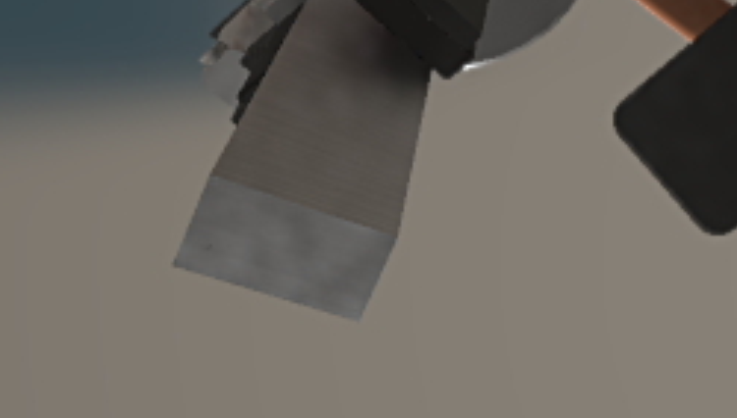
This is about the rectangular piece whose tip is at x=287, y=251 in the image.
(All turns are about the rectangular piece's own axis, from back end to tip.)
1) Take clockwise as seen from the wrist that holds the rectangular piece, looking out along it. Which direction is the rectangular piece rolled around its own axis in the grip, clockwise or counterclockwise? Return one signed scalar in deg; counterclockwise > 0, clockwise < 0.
-22
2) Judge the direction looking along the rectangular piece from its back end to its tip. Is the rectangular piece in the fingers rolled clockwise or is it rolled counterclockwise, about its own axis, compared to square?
clockwise
